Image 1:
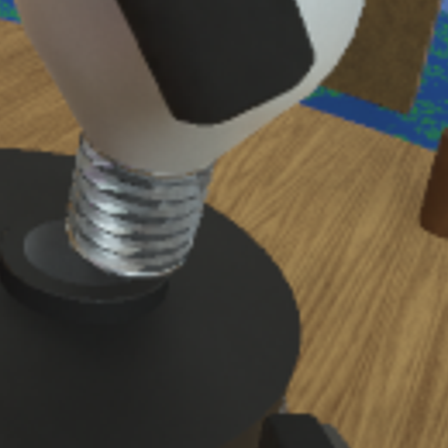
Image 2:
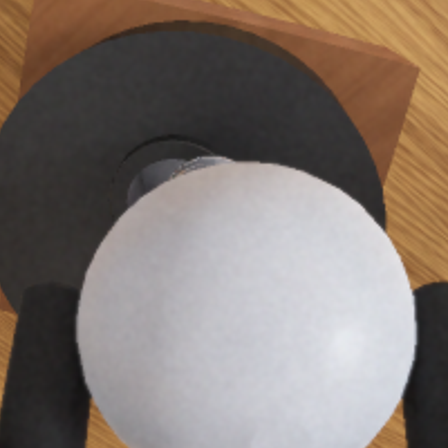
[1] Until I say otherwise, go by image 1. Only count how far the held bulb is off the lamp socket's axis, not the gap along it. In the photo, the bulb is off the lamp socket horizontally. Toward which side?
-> The right side

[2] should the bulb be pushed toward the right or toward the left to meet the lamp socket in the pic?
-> toward the left

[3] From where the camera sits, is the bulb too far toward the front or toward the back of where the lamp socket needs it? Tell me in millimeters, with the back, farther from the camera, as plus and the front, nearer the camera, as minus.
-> -9 mm

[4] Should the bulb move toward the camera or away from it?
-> away

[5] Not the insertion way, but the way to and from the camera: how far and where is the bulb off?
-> 9 mm too close to the camera

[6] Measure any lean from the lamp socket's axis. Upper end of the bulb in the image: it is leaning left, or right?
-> right

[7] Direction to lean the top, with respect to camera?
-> Away from the camera.

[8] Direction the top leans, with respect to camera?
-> Toward the camera.
